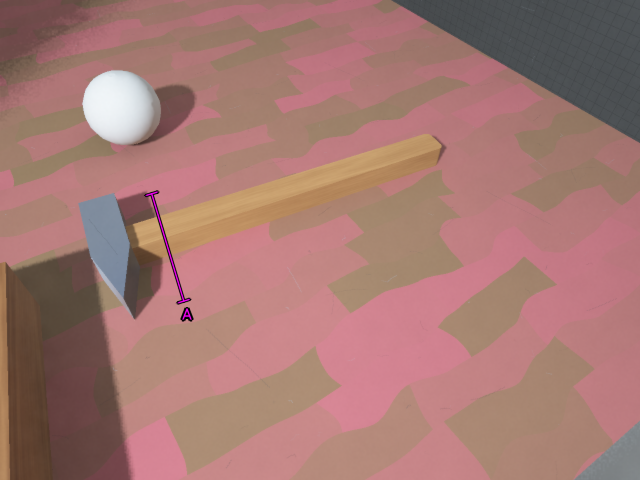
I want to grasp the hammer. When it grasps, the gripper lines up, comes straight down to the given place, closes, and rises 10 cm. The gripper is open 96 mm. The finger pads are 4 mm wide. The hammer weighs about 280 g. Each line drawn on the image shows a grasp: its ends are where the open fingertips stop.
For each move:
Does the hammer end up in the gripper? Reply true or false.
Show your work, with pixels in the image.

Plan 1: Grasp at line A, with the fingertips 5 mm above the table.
Open fingertips: (151, 193) and (183, 301)
Way in: clear.
The fingers overlap it by 11 mm from their tips.
Width at the pads: 19 mm
Once gripped, the pads press on it head-on.
Weight: about 280 g
Center of mass: (143, 236), 12 mm horizontally from the middle of where it's gripped
The pads can hold that.
Answer: true
